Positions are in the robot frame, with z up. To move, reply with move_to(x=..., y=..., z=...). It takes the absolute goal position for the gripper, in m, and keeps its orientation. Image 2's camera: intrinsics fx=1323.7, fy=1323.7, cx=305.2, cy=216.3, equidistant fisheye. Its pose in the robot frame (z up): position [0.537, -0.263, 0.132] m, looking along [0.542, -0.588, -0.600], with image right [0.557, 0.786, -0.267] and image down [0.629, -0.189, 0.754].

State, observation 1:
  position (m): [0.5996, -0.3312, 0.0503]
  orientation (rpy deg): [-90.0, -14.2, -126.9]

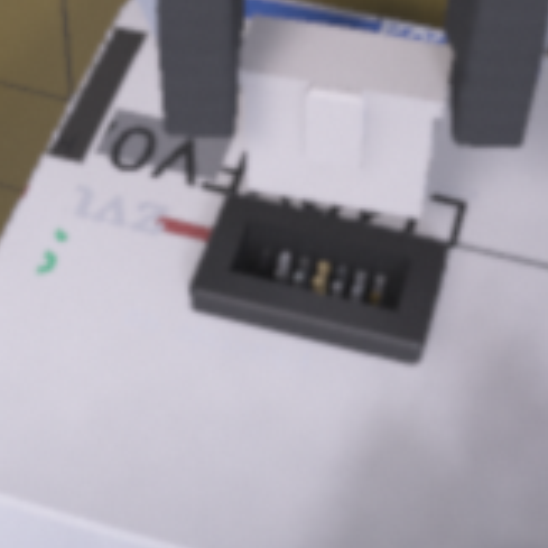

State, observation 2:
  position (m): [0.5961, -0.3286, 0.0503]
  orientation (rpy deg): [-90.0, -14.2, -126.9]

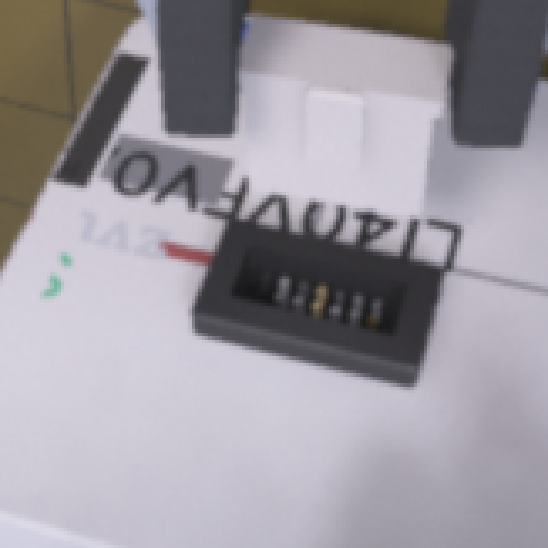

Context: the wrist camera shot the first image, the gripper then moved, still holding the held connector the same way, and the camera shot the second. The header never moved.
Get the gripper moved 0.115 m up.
move_to(x=0.5961, y=-0.3286, z=0.1653)
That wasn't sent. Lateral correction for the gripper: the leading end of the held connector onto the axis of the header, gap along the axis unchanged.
move_to(x=0.5960, y=-0.3288, z=0.0557)
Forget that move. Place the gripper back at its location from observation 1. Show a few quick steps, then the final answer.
Now at [0.5961, -0.3286, 0.0503]
Move by [0.0035, -0.0026, 0.0000]
x: 0.5961 + 0.0035 = 0.5996
y: -0.3286 - 0.0026 = -0.3312
z: 0.0503 + 0.0000 = 0.0503
Answer: move_to(x=0.5996, y=-0.3312, z=0.0503)
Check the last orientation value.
[-90.0, -14.2, -126.9]
